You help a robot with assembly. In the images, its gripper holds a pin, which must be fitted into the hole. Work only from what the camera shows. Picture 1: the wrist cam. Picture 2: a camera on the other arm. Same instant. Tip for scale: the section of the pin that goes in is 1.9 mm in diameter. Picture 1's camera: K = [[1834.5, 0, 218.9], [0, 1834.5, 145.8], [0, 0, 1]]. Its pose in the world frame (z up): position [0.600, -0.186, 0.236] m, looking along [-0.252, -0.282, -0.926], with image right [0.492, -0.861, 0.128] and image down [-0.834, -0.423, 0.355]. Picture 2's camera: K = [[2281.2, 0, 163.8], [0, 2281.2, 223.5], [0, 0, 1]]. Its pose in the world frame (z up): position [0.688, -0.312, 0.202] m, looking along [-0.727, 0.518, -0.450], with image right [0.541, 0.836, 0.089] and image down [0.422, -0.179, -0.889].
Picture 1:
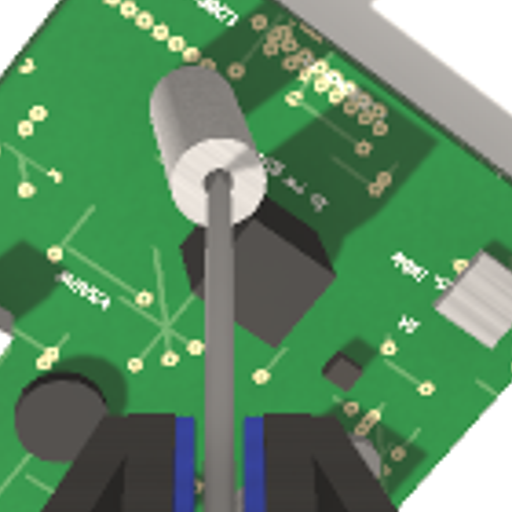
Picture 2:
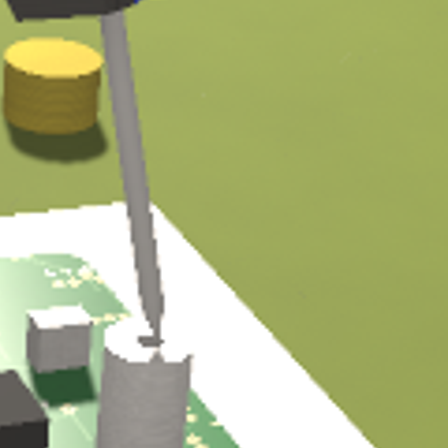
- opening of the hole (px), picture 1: (218, 183)
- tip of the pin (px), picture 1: (219, 175)
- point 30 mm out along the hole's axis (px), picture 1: (287, 382)
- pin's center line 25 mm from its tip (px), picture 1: (219, 440)
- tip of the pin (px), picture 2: (157, 341)
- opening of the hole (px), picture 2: (149, 340)
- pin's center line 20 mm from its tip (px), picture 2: (121, 82)
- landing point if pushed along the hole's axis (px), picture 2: (157, 343)
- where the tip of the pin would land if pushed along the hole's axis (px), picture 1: (219, 174)
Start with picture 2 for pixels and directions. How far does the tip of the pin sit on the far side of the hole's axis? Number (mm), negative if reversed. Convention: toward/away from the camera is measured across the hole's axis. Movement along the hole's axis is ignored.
-0.3
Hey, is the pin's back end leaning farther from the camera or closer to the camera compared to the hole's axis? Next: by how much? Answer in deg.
farther, 14 degrees
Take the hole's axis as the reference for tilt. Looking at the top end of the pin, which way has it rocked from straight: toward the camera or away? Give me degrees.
Away from the camera, 14°
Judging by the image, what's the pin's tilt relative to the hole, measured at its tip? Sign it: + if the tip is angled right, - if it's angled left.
13°
